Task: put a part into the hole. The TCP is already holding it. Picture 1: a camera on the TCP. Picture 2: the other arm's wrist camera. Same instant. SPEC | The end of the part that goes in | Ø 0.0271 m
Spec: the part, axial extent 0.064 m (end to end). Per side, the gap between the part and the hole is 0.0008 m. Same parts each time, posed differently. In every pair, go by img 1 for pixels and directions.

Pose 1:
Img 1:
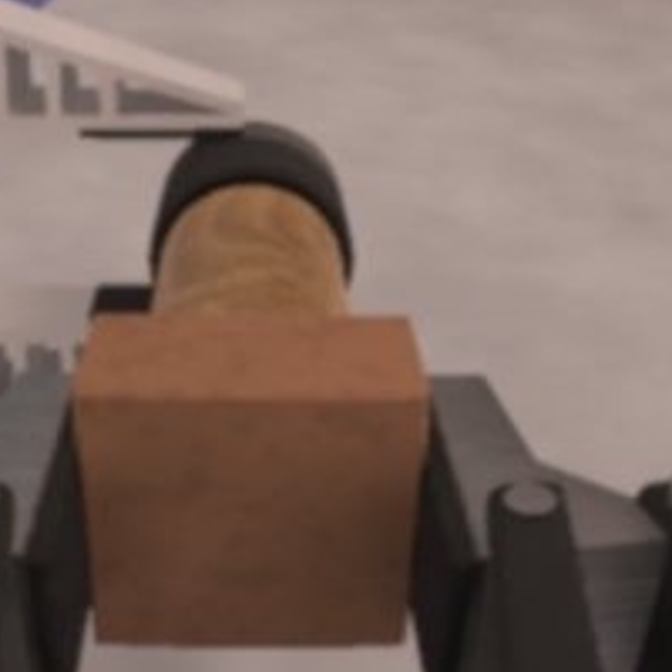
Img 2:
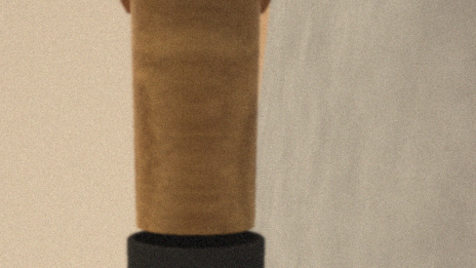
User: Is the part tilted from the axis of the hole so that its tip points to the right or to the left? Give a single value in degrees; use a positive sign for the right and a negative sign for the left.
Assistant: 0
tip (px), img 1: (251, 269)
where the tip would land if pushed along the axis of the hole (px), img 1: (251, 262)
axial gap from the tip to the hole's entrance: 2.7 mm

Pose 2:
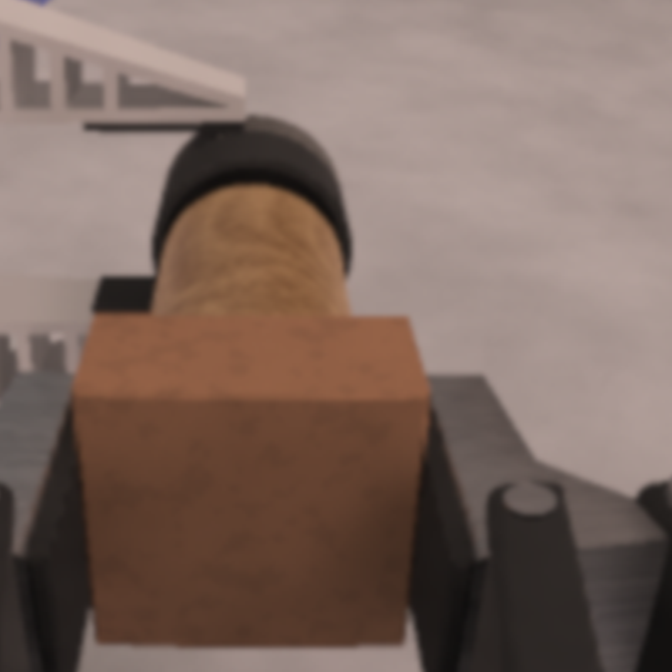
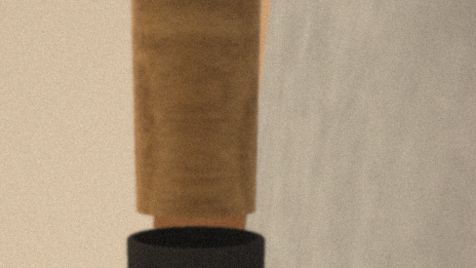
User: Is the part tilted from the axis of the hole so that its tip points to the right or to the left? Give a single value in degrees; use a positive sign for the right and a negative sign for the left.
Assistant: 0
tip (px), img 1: (251, 269)
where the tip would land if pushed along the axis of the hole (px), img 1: (251, 253)
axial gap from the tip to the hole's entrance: 6.1 mm

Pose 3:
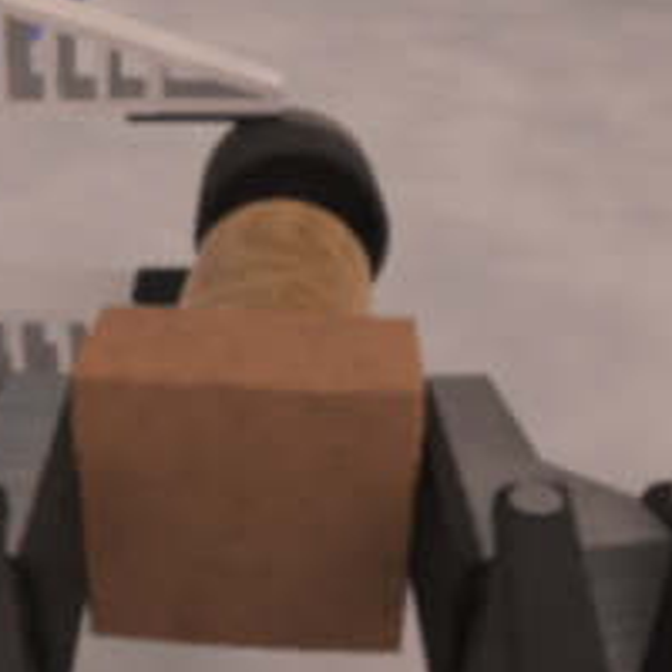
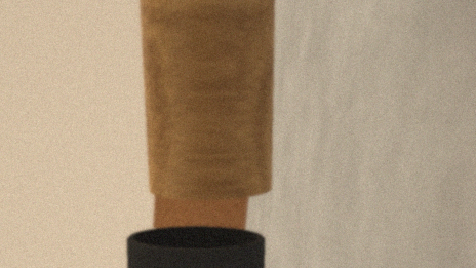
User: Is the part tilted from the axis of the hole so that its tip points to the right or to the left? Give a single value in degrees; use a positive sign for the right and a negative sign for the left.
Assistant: 4
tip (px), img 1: (281, 284)
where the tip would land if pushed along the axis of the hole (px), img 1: (279, 257)
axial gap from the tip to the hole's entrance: 11.1 mm

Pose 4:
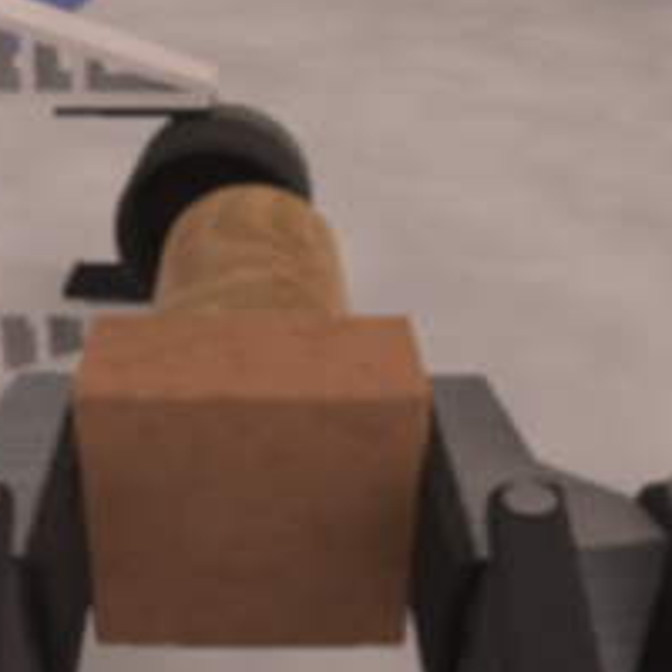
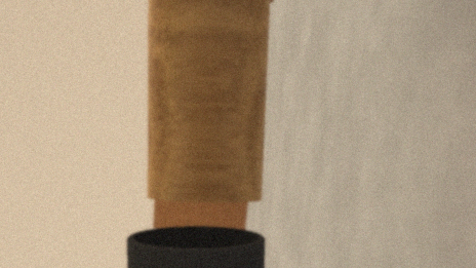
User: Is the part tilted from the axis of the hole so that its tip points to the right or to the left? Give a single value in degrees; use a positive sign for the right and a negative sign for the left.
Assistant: -3
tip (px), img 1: (251, 269)
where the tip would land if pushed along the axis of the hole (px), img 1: (254, 249)
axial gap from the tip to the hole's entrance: 8.0 mm

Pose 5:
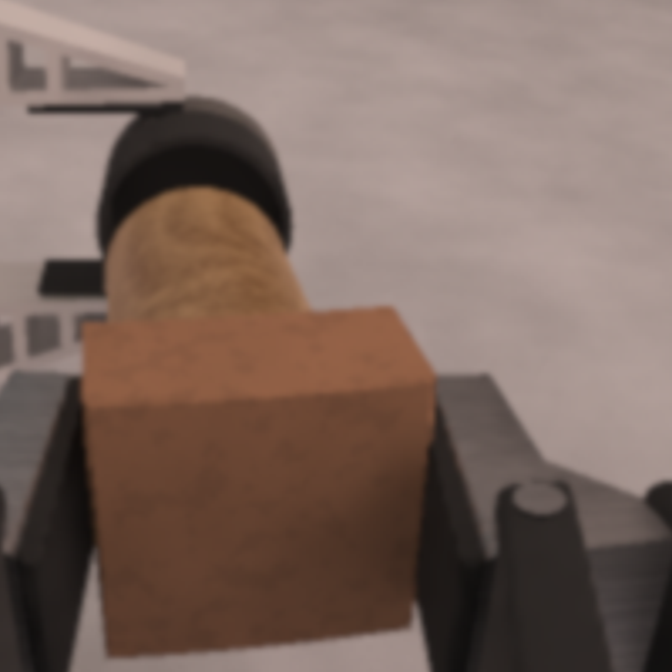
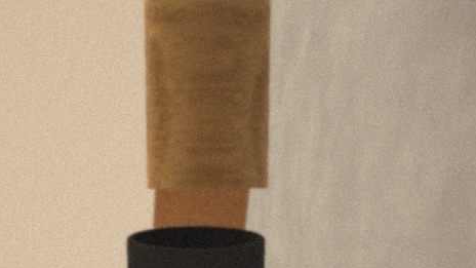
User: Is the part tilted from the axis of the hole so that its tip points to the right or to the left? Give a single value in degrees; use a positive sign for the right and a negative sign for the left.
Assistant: -5
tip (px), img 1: (195, 272)
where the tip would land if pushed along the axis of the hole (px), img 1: (194, 244)
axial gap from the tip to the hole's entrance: 10.9 mm

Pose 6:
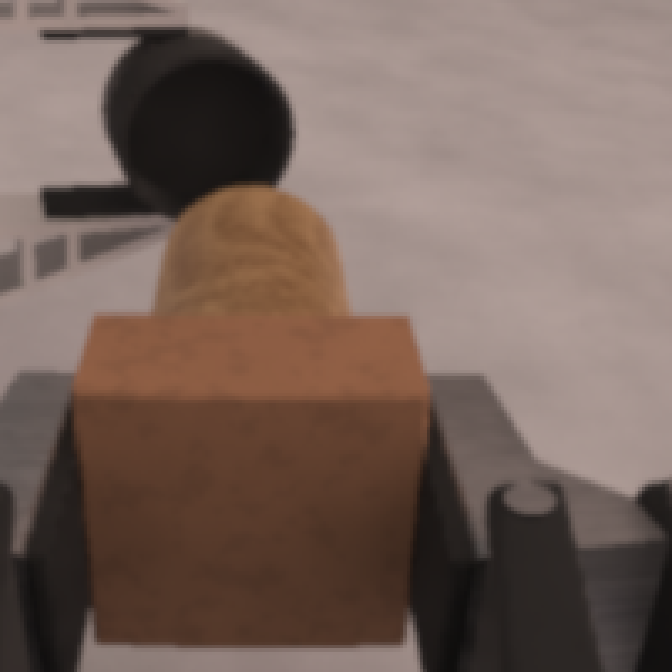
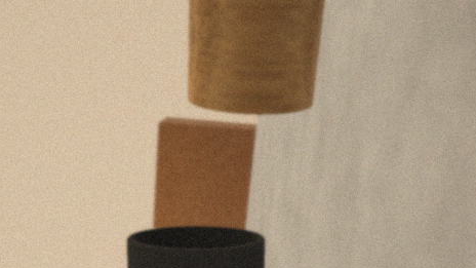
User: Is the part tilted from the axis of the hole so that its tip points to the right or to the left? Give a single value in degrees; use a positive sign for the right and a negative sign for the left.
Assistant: 15
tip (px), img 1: (251, 269)
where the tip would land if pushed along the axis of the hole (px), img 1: (208, 203)
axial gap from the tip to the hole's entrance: 30.0 mm
